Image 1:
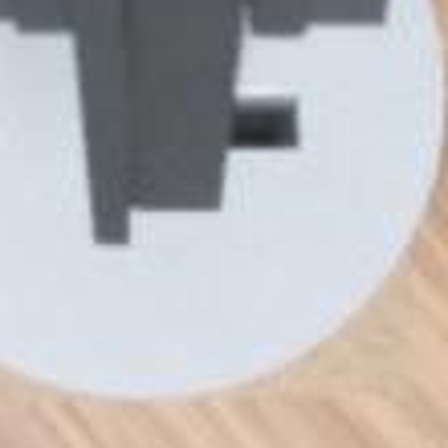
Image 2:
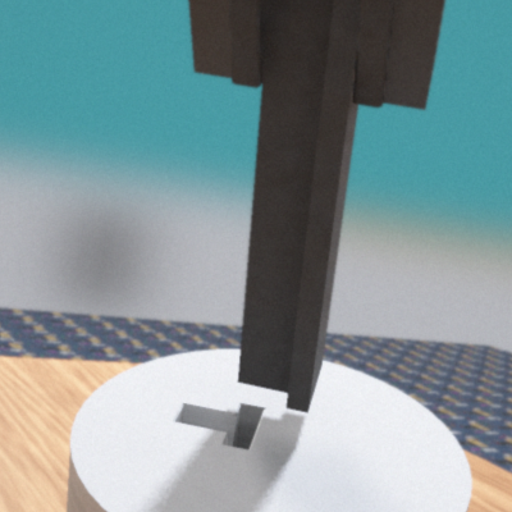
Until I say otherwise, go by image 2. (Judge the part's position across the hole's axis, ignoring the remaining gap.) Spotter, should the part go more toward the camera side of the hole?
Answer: Yes

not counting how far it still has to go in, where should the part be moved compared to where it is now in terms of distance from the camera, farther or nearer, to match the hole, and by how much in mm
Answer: nearer, 7 mm

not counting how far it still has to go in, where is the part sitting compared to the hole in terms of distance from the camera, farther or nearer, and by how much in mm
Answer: farther, 7 mm

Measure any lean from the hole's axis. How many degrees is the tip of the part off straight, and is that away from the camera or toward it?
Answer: 11.3°, away from the camera

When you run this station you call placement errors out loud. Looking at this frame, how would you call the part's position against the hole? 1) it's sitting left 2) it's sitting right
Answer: 2

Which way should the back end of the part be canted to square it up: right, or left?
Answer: It should be canted right.

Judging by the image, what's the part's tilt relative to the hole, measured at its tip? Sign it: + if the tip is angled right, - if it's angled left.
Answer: 1.5°
